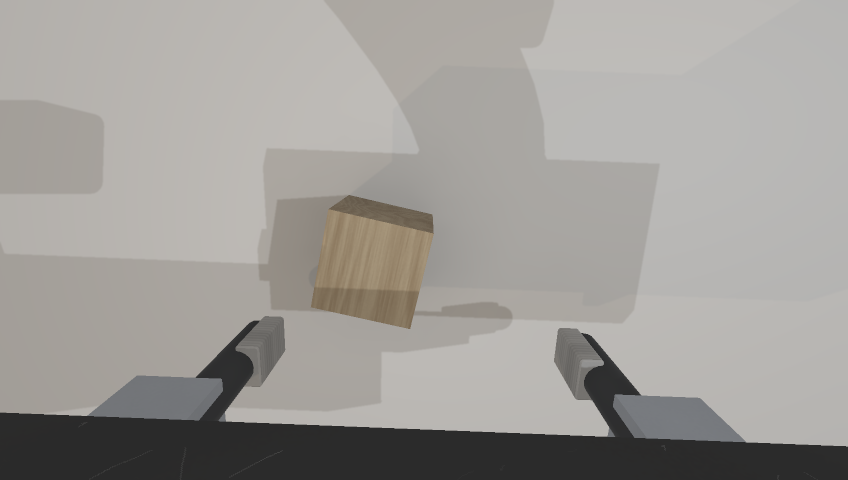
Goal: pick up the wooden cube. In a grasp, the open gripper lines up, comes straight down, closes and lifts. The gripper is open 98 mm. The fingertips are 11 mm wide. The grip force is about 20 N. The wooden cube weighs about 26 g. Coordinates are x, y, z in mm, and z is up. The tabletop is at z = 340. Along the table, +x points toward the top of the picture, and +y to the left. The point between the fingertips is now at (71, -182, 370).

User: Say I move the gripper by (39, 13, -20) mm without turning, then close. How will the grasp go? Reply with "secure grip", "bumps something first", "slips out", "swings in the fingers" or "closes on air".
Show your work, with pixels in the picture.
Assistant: Open fingertips: (261, 218) and (514, 228)
Their height above the table: 10 mm
Way in: clear.
The fingers overlap it by 25 mm from their tips.
Width at the pads: 36 mm
Once gripped, the pads press on it about 5° from head-on.
Weight: about 26 g
Center of mass: (377, 256), 13 mm horizontally from the middle of where it's gripped
The pads can hold that.
Answer: secure grip
